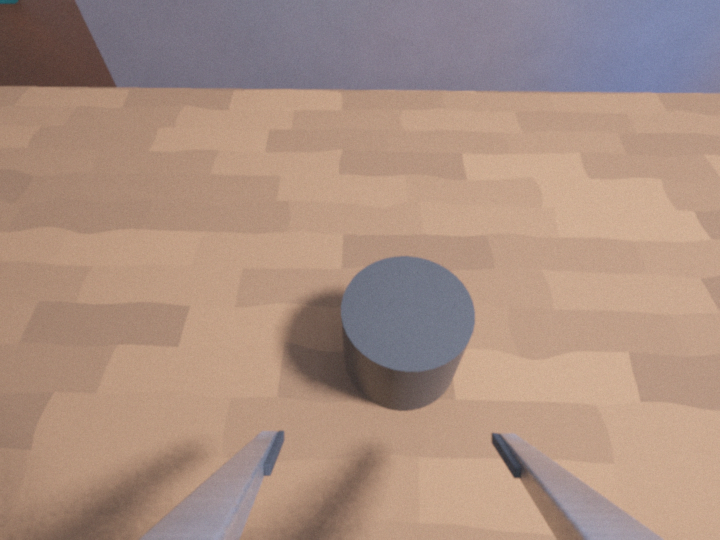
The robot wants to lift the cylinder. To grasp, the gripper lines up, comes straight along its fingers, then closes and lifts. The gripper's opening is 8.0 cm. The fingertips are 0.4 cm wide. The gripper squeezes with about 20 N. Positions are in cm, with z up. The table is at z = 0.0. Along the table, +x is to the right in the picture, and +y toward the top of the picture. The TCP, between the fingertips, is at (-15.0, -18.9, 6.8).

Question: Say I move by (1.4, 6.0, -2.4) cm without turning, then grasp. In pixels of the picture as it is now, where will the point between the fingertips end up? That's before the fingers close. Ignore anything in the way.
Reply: (408, 329)

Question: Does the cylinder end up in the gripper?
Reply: Yes.
